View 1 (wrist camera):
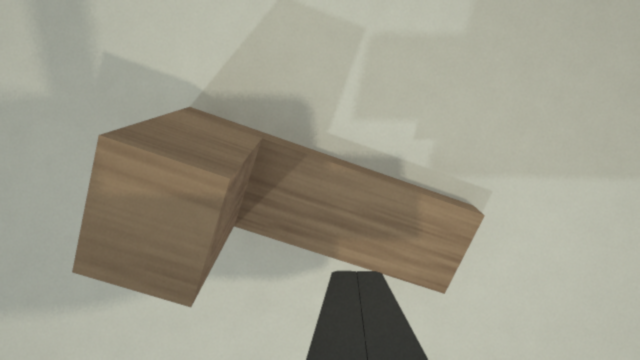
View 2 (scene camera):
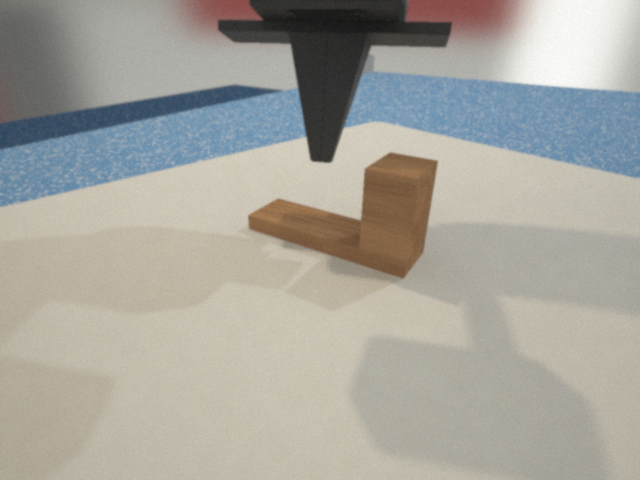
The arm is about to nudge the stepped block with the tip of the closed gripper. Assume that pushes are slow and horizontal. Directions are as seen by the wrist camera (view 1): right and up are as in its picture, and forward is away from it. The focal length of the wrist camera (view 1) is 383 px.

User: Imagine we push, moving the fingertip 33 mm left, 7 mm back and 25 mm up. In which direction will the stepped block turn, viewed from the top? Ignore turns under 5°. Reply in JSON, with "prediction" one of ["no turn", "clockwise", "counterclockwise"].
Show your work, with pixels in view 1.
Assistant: The push goes from (355, 276) to (212, 177).
In view 1, it goes mostly left.
The center of mass is at (256, 198). Projected to the push's height, it's at (237, 237).
The push's line passes above the center of mass.
Pushing left, above the center of mass, turns it counterclockwise.
Answer: {"prediction": "counterclockwise"}

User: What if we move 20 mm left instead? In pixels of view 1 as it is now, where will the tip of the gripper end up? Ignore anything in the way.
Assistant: (274, 276)

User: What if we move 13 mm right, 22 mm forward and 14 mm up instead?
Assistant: (390, 213)

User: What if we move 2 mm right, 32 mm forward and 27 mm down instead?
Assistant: (351, 334)

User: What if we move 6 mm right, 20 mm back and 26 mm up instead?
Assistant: (397, 170)
